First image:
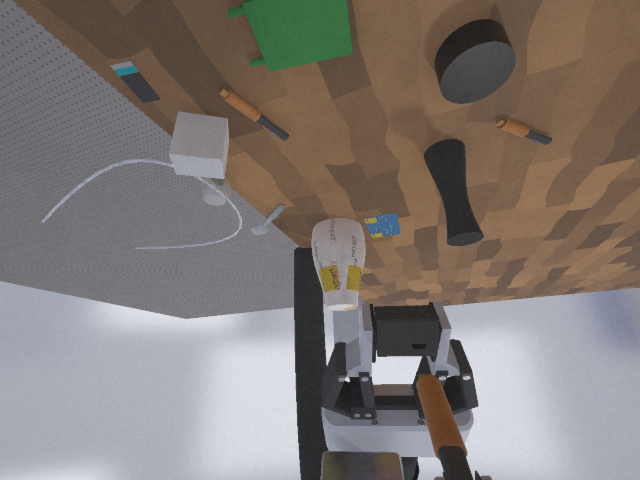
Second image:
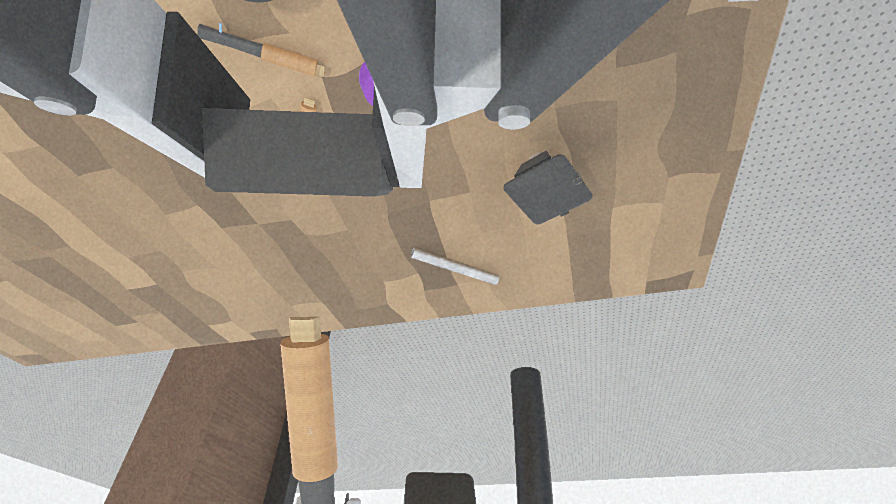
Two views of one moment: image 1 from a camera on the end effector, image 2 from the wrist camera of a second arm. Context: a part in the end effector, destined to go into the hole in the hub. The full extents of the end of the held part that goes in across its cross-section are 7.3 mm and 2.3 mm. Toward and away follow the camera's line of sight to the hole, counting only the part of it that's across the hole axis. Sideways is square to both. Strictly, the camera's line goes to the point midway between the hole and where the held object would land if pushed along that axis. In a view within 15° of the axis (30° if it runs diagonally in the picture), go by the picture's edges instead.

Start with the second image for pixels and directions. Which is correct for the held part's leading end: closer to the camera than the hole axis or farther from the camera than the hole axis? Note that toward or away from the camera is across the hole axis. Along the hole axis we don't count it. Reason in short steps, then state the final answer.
The second image: tip at (303, 318), hole at (273, 192)
The first image: tip at (425, 376), hole at (419, 346)
Let g be the gap along the axis, d the offset away from the second image's camera, and s the offset to the right in the second image
s ≈ 5.7 mm
In the second image it looks 29.2 mm out along the axis: 1.0 g - 0.02 d = 29.2
In the first image it looks -2.5 mm across the axis (right is positive): 0.62 d - 0.79 s = -2.5
Solving: g = 29.3 mm, d = 3.2 mm
Answer: Farther
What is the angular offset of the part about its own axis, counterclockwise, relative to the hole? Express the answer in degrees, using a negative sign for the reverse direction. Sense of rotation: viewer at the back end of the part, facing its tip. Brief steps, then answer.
Across its tip, its midline runs from (287, 318) to (318, 318)
Matched to the hole, that would run from (287, 318) to (318, 318)
So it's rolled about 0°
Answer: 0
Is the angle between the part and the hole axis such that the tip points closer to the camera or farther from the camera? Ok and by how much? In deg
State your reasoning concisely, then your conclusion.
Tip at (303, 318)
30 mm back along its center line: (312, 433)
If it were straight, that would be at (304, 437)
The difference has a component of 2.0 px farther from the camera
At about 2.12 px/mm, that's 2.0 / 2.12 = 0.9 mm
Its back end leans asin(0.9 / 30) = 2° that way, so its tip points closer to the camera
Answer: 2° closer
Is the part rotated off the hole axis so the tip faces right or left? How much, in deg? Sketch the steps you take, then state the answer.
Tip at (303, 318)
30 mm back along its center line: (312, 433)
If it were straight, that would be at (304, 437)
The difference has a component of 8.0 px right
At about 4.3 px/mm, that's 8.0 / 4.3 = 1.9 mm
Its back end leans asin(1.9 / 30) = 4° that way, so its tip points left
Answer: 4° left
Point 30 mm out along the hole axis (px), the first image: (435, 385)
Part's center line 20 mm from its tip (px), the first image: (436, 409)
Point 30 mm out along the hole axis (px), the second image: (277, 327)
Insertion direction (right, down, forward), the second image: [0.03, -0.99, -0.14]
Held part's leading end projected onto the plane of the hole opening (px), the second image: (301, 193)
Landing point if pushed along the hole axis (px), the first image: (411, 339)
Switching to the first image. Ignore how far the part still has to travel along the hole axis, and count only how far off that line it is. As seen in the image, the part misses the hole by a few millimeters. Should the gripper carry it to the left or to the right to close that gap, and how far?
To the right, 2.5 mm
